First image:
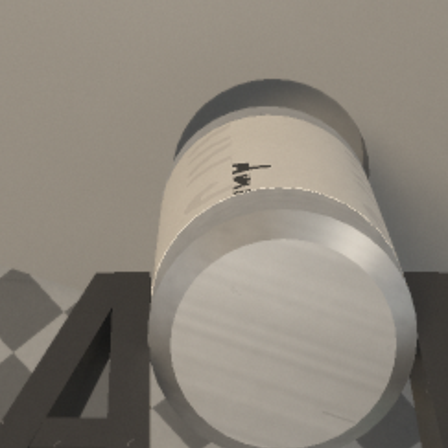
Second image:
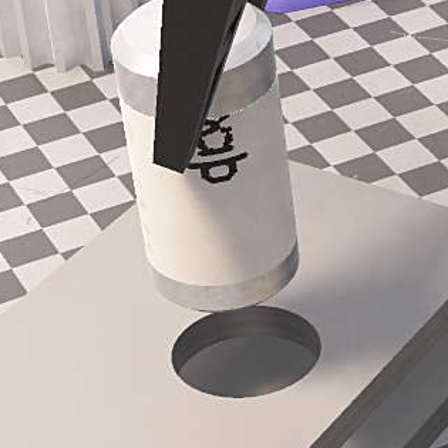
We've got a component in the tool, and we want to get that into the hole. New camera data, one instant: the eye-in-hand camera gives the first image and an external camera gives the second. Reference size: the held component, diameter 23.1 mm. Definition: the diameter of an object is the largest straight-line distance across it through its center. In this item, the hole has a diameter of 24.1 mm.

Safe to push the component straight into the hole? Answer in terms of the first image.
Not yet. Move the component 1 mm right and 2 mm to the far side. Then guide it straight in.

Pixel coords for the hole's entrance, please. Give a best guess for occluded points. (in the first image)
(270, 174)

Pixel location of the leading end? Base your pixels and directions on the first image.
(265, 202)

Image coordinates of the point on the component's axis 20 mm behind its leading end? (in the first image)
(272, 256)

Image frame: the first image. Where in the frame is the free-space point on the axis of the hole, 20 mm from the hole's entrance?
(281, 224)

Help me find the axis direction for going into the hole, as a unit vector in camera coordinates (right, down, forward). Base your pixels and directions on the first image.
[0.01, -0.29, 0.96]

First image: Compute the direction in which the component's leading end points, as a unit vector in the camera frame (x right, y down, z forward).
[0.03, -0.27, 0.96]

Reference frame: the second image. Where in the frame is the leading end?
(226, 274)

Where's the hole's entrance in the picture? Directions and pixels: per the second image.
(246, 350)

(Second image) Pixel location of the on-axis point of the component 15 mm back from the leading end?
(215, 196)

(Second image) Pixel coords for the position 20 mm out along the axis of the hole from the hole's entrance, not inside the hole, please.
(235, 248)

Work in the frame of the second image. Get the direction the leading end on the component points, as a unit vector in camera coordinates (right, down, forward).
[0.05, 0.79, 0.61]

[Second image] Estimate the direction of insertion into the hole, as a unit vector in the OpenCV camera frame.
[0.03, 0.81, 0.59]

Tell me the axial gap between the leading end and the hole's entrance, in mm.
16 mm

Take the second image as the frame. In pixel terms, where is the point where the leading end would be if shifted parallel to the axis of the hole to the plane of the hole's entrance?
(235, 355)

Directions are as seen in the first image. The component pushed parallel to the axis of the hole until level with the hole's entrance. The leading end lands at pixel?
(257, 164)
